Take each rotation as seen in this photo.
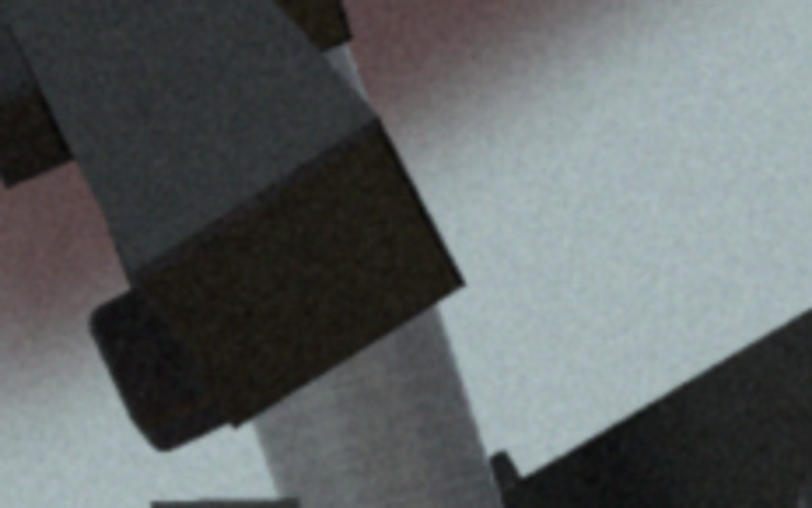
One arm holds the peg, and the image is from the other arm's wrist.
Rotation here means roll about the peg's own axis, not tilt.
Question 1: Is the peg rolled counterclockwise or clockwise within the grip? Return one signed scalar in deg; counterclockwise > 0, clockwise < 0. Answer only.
+10
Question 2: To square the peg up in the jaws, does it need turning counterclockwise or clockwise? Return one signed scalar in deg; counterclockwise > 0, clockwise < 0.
-10
